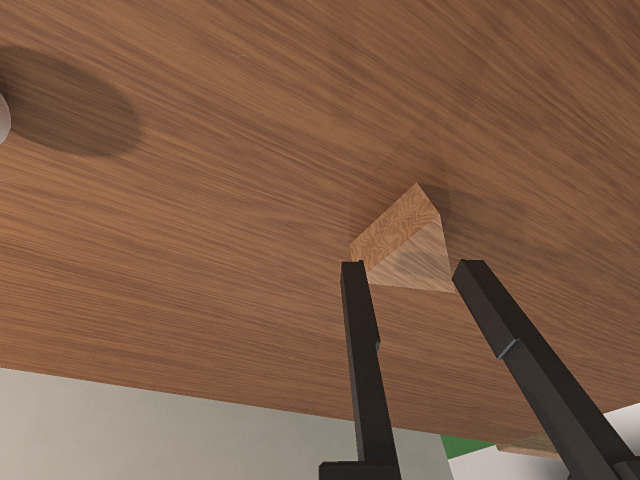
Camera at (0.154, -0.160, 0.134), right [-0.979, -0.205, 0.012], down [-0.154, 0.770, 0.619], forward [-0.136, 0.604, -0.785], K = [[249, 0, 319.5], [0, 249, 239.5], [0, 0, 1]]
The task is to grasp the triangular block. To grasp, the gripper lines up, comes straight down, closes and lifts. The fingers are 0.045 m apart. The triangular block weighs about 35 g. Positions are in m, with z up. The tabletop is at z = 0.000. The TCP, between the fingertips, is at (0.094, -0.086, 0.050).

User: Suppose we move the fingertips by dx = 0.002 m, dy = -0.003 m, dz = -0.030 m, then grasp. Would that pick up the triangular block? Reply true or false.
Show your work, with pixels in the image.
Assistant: Open fingertips: (352, 227) and (431, 226)
Their height above the table: 0.019 m
Way in: a finger hits the triangular block at (445, 243).
Answer: false

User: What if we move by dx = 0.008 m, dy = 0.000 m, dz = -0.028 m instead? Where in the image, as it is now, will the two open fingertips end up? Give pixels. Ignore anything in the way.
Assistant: (340, 232) and (419, 231)

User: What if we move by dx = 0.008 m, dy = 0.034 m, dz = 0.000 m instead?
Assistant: (328, 310) and (409, 309)

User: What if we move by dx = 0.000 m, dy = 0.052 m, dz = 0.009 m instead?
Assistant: (336, 344) and (414, 343)

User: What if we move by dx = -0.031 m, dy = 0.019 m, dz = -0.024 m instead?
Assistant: (395, 270) and (467, 269)

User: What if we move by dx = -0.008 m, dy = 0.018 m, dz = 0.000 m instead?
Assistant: (366, 295) and (451, 294)
